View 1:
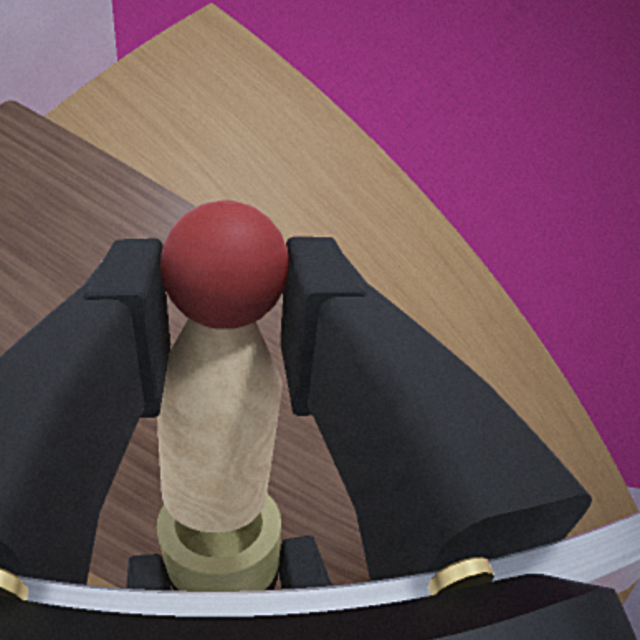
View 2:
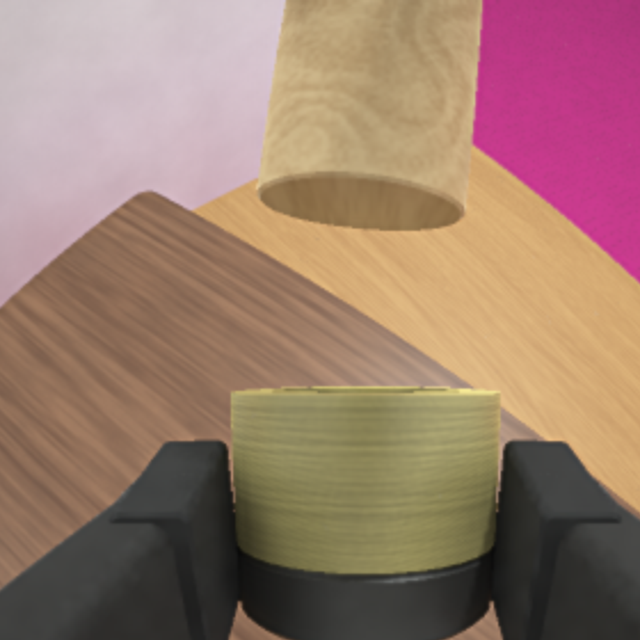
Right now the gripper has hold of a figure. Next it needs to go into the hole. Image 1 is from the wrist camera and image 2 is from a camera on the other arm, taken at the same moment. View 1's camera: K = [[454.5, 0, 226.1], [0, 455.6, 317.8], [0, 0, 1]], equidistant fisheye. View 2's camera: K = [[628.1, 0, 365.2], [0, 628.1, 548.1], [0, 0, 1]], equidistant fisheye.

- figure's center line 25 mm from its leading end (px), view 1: [217, 421]
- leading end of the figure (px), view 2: [360, 207]
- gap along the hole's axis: 25.3 mm
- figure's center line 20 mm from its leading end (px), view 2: [375, 78]
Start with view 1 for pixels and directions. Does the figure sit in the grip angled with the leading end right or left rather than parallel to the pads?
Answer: left
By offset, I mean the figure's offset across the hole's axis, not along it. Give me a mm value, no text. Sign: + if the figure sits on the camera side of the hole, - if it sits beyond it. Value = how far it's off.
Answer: 9.6
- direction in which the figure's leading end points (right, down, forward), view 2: [-0.10, 0.96, 0.27]
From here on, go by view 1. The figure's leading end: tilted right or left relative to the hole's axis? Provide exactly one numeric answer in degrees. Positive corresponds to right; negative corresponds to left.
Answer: -6
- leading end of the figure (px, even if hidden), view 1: [213, 493]
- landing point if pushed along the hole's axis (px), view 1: [219, 545]
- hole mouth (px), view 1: [218, 521]
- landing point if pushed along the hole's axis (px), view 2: [360, 391]
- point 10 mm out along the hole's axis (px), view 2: [365, 322]
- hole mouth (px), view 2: [365, 389]
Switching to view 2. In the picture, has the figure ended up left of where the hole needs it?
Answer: Yes
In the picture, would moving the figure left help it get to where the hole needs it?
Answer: No
